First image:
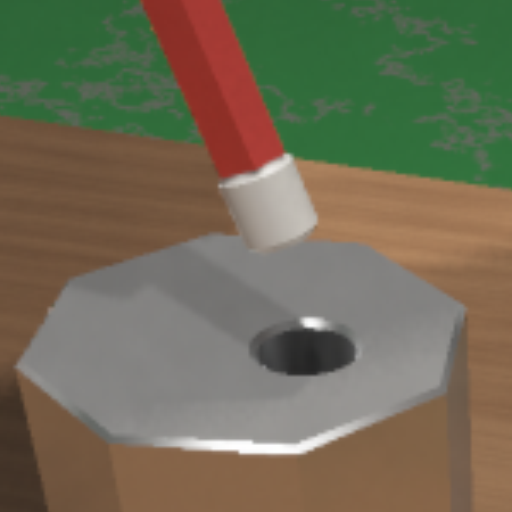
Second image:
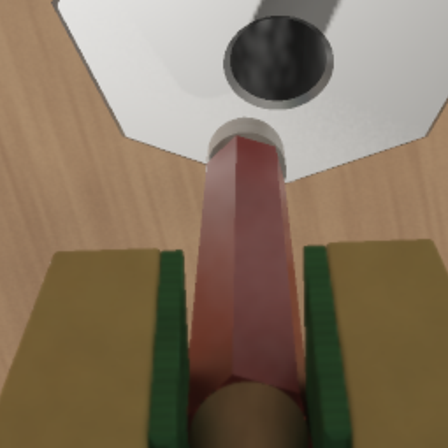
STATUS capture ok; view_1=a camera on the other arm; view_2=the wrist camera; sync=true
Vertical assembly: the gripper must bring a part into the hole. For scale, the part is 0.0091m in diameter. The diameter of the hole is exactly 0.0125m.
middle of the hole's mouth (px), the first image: [306, 346]
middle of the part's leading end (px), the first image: [285, 240]
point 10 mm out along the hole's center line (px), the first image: [298, 274]
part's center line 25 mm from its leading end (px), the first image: [192, 28]
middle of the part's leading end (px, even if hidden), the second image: [245, 152]
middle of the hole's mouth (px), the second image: [278, 63]
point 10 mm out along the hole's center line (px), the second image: [282, 106]
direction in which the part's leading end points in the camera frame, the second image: [0.02, -0.15, 0.99]
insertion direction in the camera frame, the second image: [-0.01, -0.49, 0.87]
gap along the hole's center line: 1.7 cm
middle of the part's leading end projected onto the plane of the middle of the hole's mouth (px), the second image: [242, 76]
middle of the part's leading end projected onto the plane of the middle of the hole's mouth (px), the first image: [298, 367]
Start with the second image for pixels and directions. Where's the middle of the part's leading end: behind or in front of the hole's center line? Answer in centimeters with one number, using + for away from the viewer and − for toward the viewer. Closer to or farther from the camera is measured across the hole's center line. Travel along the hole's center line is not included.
0.2
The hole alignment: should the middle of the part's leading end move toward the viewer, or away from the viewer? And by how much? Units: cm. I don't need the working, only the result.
toward, 0.2 cm
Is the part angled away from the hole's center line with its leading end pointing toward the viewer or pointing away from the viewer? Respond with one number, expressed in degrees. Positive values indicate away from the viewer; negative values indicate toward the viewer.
20.8
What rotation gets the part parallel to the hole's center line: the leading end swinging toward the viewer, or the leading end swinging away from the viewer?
toward
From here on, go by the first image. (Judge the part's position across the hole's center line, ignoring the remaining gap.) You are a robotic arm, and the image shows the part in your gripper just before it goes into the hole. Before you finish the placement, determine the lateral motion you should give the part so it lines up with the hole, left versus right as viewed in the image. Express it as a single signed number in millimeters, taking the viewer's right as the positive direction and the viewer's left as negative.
+1 mm
